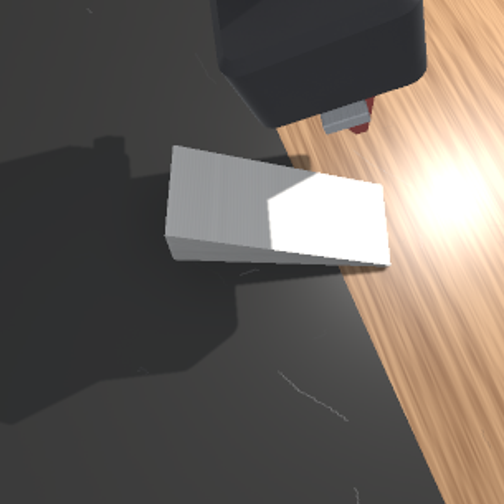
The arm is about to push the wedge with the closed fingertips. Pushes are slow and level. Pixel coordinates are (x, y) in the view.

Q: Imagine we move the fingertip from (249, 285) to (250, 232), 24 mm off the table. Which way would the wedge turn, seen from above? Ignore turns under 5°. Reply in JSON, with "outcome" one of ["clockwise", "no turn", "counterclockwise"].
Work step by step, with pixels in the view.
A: In the view, it goes mostly up.
The center of mass is at (252, 212). Projected to the push's height, it's at (253, 204).
The push's line passes through the center of mass.
Pushing up, through the center of mass, slides it with almost no turn.
Answer: {"outcome": "no turn"}
